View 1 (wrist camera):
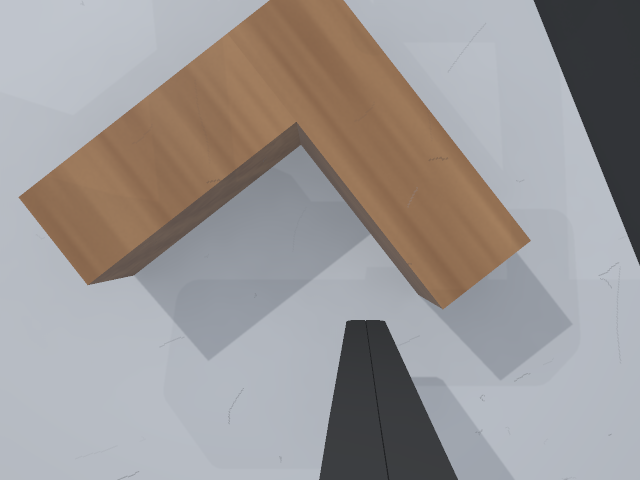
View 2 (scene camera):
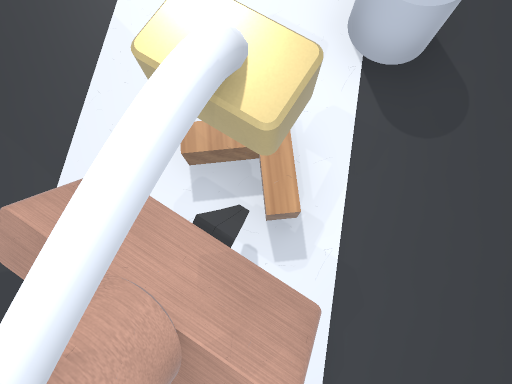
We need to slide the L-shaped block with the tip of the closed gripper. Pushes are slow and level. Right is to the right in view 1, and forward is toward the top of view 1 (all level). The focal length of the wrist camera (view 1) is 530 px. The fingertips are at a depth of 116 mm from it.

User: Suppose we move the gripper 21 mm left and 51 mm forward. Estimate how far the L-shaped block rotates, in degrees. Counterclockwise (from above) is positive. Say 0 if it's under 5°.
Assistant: 0
